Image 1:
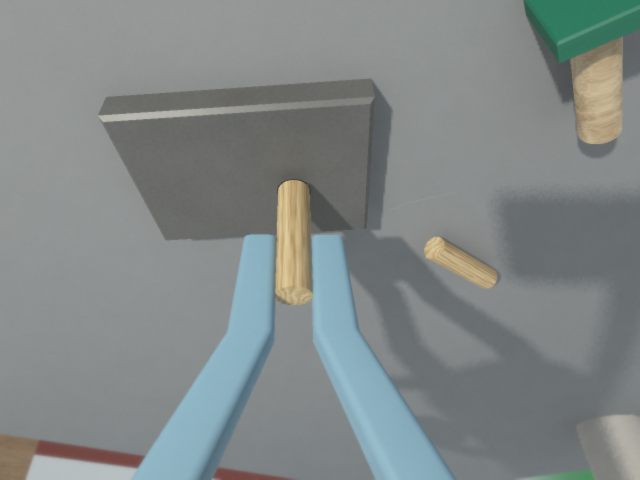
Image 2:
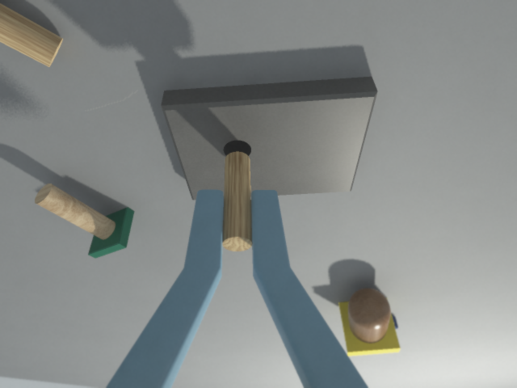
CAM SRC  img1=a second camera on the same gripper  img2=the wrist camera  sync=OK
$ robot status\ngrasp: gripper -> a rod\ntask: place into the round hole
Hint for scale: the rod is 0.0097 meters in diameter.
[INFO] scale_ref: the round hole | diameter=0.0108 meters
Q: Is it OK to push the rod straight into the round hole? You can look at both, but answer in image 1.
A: No. Shift the rod 3 mm further from the camera. Then push it straight in.
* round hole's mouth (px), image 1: (293, 191)
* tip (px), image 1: (293, 191)
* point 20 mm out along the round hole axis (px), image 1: (293, 241)
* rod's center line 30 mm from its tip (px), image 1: (293, 273)
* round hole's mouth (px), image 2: (237, 150)
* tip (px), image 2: (237, 160)
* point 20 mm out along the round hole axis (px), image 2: (237, 191)
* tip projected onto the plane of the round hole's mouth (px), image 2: (237, 155)
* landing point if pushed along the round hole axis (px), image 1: (293, 184)
